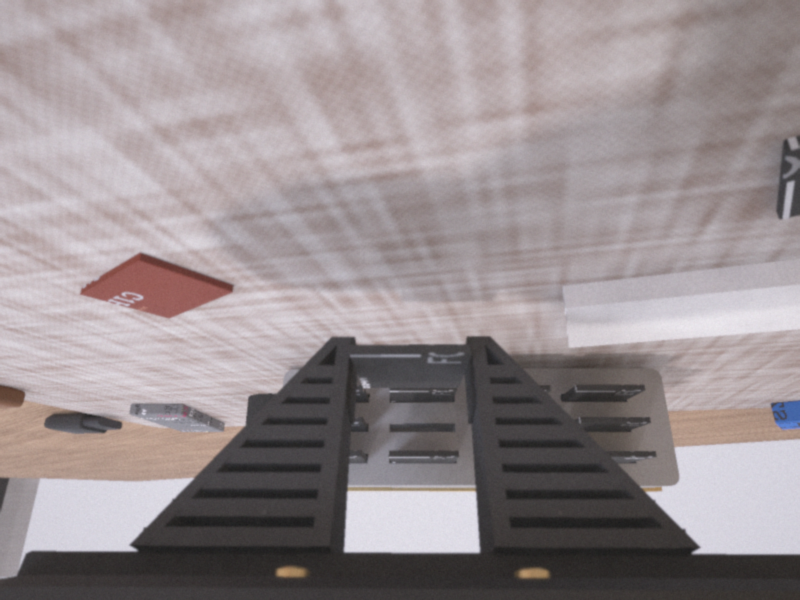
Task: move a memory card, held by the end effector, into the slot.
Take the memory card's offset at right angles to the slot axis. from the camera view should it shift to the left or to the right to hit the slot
to the right

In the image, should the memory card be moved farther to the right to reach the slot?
Yes

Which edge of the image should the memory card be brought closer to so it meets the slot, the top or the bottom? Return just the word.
bottom

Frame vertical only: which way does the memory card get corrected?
Toward the bottom

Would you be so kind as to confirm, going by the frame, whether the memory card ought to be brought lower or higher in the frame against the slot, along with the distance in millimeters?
Lower, 0.9 mm
